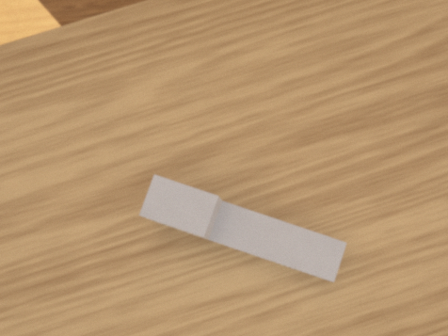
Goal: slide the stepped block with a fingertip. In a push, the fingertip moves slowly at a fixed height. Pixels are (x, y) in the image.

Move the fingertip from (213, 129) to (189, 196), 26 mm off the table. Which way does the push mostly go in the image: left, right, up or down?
down

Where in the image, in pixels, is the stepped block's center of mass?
(229, 225)

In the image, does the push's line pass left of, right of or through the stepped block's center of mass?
Left of it

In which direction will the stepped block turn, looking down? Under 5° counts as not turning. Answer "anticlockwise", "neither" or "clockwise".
anticlockwise
